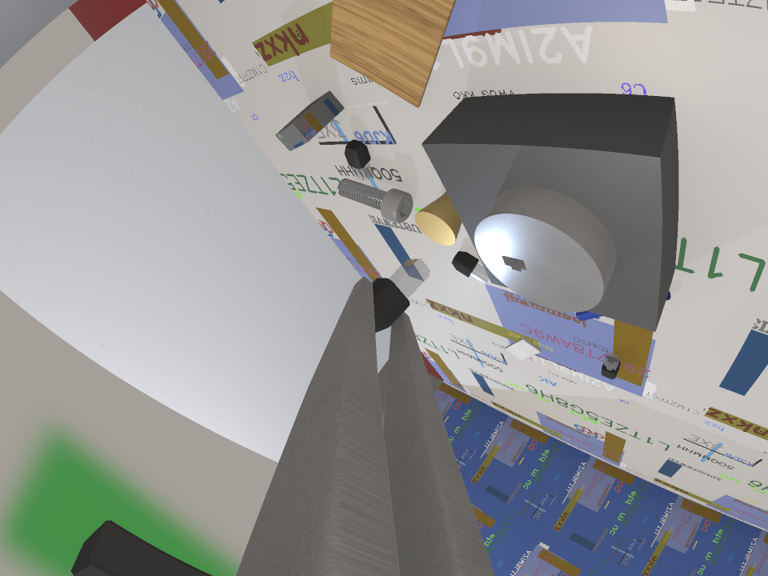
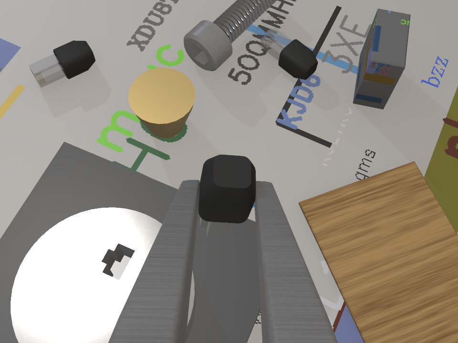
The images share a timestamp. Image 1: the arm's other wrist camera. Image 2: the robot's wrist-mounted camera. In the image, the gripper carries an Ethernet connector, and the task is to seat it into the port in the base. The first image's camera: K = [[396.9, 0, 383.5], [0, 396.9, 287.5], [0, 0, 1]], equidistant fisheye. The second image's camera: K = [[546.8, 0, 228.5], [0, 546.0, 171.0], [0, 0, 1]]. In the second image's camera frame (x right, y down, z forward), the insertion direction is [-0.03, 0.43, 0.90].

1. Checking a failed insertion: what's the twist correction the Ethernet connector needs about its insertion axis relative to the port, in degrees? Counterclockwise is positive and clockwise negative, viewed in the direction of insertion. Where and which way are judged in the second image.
-22.8°
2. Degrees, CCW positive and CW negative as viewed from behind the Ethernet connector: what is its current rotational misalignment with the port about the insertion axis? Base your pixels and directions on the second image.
22.8°
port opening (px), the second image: (118, 261)
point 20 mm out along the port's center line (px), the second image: (109, 244)
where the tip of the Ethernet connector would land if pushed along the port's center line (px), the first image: (460, 208)
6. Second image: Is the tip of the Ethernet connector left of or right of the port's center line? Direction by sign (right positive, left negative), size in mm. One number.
+35
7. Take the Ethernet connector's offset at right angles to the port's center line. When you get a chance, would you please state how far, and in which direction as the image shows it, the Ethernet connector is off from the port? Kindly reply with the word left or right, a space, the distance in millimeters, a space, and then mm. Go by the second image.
right 35 mm
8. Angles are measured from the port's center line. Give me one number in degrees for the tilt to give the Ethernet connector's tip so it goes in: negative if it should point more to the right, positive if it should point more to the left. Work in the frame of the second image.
-6.8°
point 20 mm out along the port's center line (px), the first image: (493, 296)
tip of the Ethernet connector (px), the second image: (217, 221)
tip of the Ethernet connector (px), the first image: (418, 264)
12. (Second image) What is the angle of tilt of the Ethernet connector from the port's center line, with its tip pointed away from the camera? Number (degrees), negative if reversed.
-1.0
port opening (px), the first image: (514, 262)
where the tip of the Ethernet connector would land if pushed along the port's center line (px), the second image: (217, 252)
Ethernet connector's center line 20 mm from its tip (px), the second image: (225, 193)
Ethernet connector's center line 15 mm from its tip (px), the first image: (393, 290)
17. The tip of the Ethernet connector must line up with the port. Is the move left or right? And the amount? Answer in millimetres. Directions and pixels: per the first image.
33 mm right
